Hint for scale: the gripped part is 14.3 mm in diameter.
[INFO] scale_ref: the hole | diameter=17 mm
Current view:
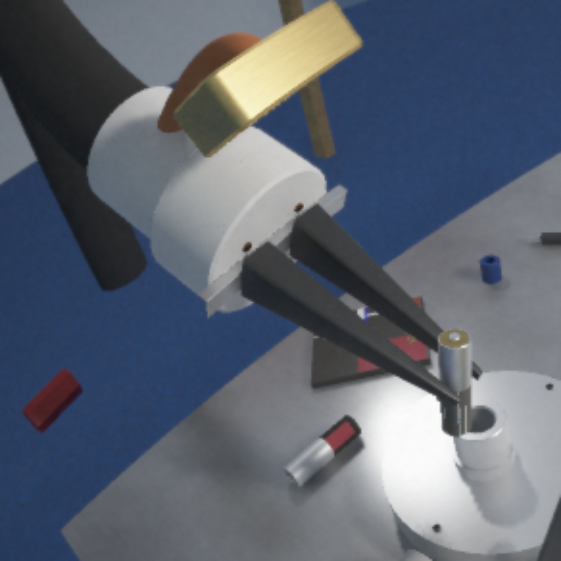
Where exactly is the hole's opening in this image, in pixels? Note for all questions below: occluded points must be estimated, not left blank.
(477, 419)

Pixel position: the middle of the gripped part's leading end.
(456, 427)

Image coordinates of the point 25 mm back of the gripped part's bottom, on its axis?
(455, 384)

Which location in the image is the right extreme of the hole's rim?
(494, 415)

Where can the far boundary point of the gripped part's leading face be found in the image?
(454, 417)

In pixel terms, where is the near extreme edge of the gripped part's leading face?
(458, 437)

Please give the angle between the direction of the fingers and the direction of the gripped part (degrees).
65.7°

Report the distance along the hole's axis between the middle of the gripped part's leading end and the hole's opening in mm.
12.1 mm

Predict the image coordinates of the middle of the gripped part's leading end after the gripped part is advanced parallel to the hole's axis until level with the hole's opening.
(460, 443)

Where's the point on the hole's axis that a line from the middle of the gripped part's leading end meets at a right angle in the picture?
(474, 402)

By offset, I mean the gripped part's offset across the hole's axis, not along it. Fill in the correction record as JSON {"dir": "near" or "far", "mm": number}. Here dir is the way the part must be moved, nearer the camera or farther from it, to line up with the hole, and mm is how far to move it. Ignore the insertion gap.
{"dir": "far", "mm": 13.5}

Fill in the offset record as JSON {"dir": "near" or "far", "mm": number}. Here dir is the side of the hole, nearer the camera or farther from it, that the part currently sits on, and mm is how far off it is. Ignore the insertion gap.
{"dir": "near", "mm": 13.5}

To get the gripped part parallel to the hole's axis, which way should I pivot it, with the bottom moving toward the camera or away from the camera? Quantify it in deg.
Away, 4.5°

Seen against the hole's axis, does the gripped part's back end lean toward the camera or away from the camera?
Away
